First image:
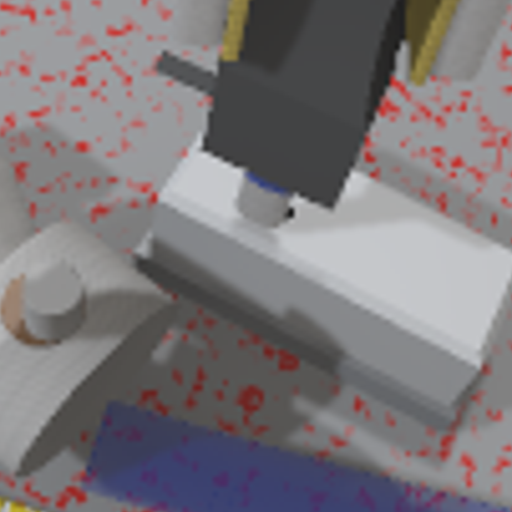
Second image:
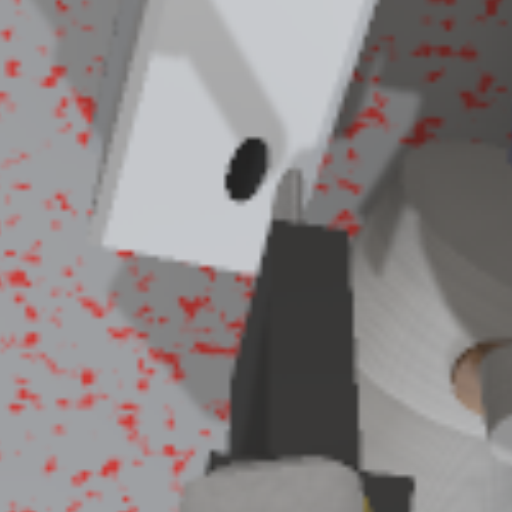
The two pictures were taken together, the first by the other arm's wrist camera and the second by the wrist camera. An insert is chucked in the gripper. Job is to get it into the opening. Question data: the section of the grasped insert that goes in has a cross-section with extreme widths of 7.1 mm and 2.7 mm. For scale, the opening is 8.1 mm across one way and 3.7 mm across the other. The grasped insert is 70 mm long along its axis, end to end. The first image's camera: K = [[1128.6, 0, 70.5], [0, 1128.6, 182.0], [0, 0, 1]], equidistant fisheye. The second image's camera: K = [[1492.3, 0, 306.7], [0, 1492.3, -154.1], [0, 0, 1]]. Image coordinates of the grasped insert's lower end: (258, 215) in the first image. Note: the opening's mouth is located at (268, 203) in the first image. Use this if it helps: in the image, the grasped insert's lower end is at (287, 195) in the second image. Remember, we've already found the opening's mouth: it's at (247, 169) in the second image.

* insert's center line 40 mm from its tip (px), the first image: (317, 36)
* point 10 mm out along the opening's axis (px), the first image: (279, 165)
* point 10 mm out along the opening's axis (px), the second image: (244, 245)
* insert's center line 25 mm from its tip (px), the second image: (288, 407)
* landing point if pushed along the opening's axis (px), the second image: (288, 178)
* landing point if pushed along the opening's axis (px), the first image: (255, 224)

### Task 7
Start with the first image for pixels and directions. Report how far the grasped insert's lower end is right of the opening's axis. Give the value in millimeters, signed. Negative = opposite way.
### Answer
-0.9

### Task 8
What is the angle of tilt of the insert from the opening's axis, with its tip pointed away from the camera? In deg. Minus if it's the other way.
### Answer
0

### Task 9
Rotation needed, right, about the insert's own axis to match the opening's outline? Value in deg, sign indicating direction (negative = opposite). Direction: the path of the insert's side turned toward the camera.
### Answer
-3

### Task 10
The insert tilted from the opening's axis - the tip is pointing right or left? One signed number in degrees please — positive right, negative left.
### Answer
-1

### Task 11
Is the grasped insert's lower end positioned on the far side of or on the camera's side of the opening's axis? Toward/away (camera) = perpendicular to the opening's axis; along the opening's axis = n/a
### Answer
camera's side

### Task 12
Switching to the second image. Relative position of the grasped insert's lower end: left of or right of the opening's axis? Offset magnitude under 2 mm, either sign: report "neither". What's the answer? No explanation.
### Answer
right

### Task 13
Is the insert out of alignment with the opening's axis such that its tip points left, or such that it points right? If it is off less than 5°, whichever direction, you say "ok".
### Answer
ok

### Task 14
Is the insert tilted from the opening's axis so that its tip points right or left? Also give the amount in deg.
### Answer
0°
